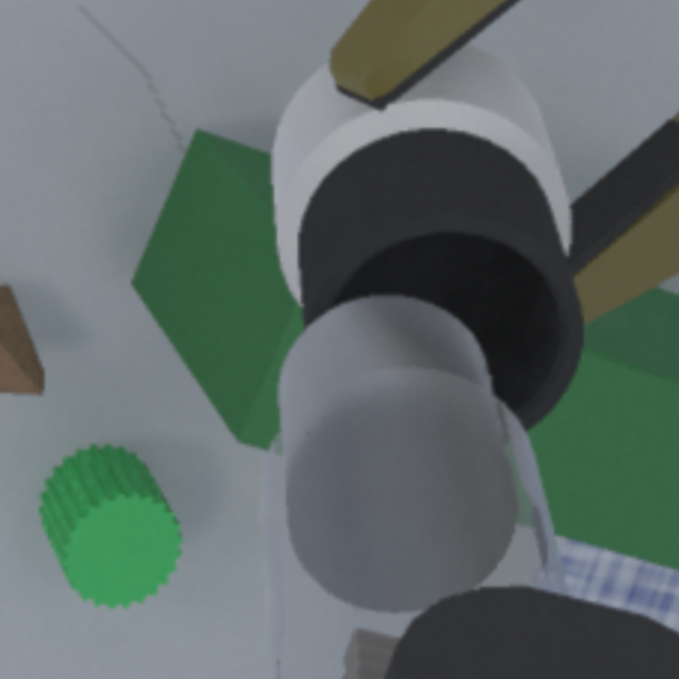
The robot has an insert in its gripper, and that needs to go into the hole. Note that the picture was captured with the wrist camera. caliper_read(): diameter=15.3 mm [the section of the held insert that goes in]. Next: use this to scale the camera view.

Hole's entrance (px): [445, 339]
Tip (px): [383, 383]
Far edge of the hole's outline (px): [461, 438]
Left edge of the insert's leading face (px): [284, 400]
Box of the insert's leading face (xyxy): [284, 296, 481, 469]
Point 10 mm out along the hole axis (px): [460, 415]
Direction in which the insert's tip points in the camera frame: [-0.06, -0.31, 0.95]
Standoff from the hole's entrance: 0.004 m
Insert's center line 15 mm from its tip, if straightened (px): [400, 508]
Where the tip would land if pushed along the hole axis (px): [378, 353]

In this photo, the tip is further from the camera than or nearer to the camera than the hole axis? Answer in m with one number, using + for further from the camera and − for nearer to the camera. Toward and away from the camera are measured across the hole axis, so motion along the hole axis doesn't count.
0.000

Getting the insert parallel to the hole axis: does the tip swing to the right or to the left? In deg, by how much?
0°
